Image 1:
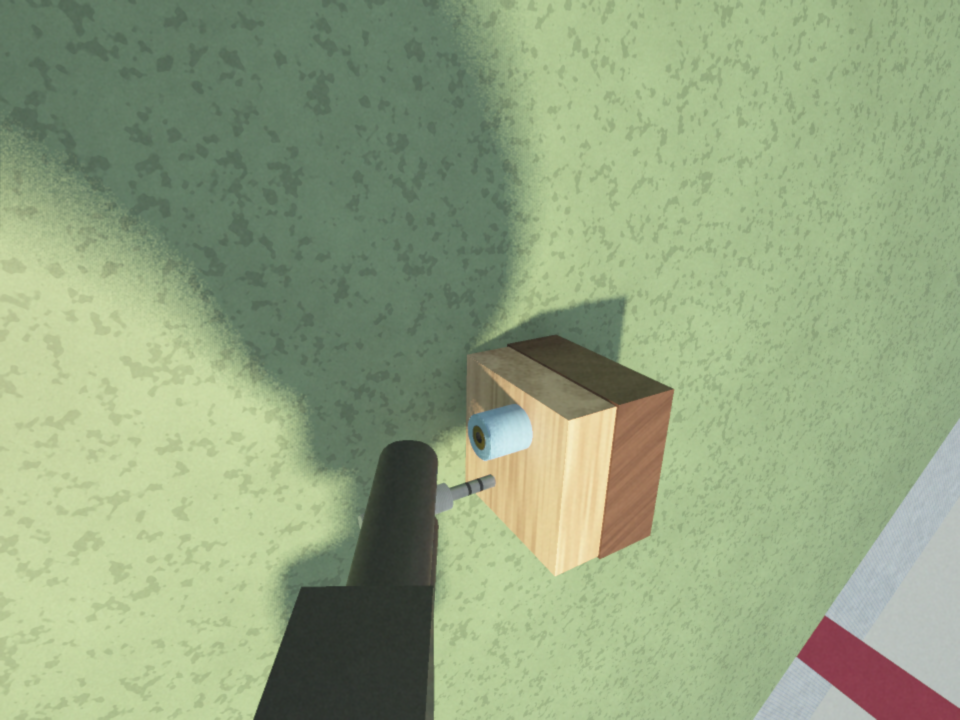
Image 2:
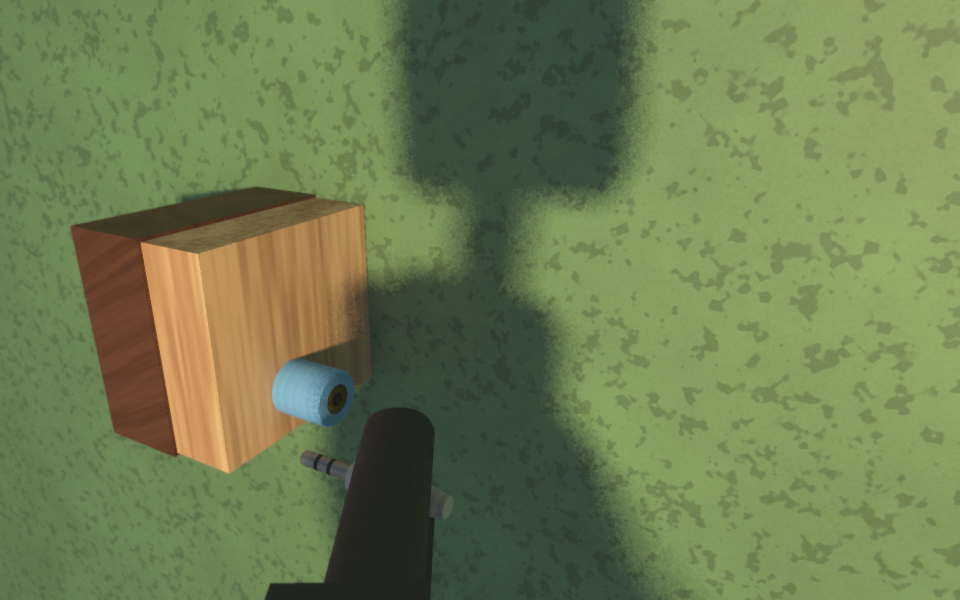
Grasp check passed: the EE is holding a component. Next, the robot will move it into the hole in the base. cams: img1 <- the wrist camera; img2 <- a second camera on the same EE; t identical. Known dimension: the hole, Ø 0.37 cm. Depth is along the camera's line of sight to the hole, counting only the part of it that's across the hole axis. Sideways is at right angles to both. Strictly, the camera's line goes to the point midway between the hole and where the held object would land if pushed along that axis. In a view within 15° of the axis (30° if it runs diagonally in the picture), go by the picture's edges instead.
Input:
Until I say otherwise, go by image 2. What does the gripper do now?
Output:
Shift the component 15 mm up in the image and 17 mm farther from the camera. Then push it straight in.

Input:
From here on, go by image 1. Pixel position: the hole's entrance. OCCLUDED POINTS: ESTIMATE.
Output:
(478, 437)

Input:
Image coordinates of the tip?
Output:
(493, 479)

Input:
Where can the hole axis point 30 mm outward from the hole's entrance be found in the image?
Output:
(387, 463)

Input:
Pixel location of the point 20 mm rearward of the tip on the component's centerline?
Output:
(425, 503)

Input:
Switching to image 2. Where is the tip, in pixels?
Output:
(303, 457)

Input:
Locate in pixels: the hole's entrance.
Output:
(337, 399)

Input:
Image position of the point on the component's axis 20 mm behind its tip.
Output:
(378, 483)

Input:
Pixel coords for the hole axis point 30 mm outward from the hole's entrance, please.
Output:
(438, 430)

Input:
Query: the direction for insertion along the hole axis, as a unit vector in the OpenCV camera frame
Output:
[-0.89, -0.18, 0.42]

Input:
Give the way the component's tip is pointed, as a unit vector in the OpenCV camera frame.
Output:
[-0.89, -0.17, 0.42]

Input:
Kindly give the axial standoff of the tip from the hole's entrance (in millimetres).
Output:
9

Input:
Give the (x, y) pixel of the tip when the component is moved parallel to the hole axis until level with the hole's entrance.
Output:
(274, 446)

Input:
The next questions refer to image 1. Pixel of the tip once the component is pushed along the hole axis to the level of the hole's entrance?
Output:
(520, 470)

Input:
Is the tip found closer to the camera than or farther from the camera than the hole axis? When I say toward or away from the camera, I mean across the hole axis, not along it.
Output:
Closer
